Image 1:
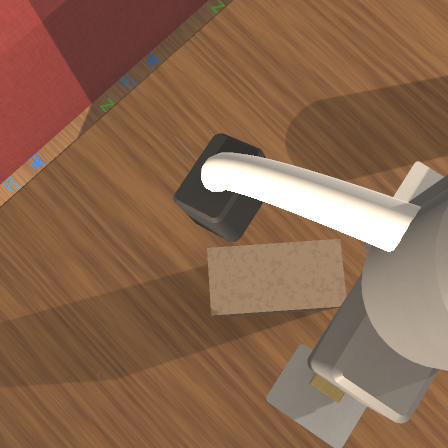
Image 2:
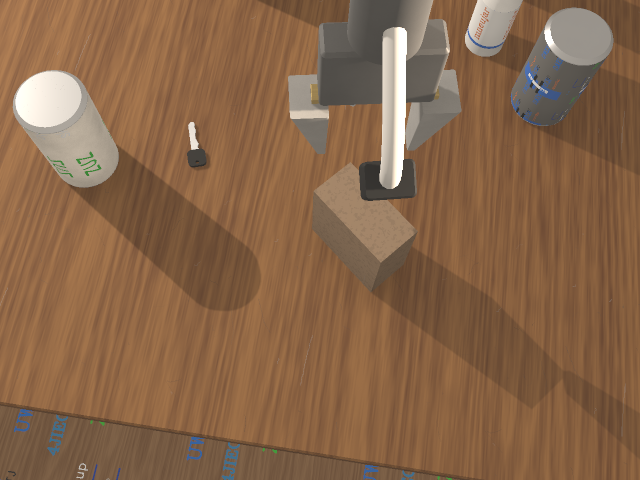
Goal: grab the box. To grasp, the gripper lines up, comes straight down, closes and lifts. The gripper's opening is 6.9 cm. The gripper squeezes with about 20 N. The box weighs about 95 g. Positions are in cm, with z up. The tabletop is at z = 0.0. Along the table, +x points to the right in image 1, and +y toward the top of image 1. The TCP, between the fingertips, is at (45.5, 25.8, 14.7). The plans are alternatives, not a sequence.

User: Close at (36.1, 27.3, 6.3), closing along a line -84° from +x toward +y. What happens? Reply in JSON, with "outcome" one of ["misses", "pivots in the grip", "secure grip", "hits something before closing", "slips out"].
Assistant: {"outcome": "misses"}

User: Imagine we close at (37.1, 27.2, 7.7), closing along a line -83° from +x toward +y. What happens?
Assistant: It's held firmly, and lifts cleanly.

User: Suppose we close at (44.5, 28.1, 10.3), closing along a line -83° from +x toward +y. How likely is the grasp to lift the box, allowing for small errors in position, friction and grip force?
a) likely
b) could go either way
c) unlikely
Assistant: c

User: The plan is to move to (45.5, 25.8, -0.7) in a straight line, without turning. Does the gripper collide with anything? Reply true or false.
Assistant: true

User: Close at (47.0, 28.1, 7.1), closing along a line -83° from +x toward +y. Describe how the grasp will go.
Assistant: It's held firmly, and lifts cleanly.

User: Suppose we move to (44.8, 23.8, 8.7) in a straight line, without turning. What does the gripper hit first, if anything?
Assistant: The box

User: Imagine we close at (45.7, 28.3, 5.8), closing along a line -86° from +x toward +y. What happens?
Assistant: It's held firmly, and lifts cleanly.

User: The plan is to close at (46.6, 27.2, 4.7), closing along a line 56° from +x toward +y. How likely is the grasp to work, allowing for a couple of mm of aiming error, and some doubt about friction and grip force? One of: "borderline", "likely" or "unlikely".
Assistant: unlikely

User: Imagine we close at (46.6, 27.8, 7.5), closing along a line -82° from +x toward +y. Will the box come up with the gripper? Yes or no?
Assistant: Yes

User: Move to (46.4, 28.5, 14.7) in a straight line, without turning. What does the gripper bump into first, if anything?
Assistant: Nothing
